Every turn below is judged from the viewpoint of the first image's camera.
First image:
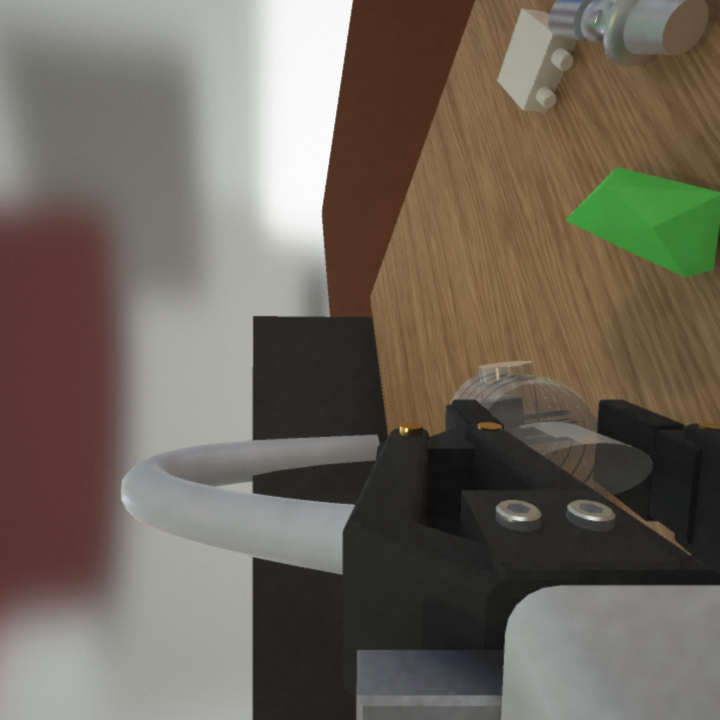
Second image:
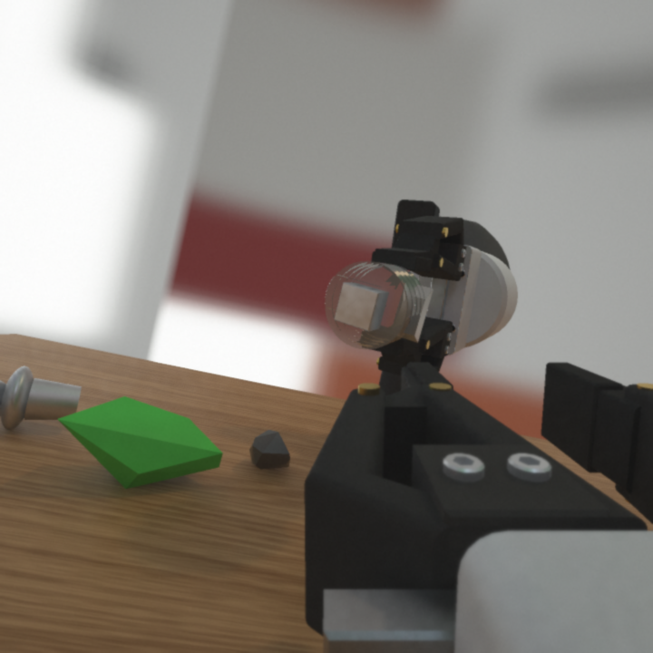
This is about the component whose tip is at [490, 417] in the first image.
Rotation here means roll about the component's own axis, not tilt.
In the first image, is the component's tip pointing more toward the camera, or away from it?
away
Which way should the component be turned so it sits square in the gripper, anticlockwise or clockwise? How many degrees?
clockwise, 7°
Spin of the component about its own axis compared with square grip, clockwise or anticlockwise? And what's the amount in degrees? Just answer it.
anticlockwise, 7°
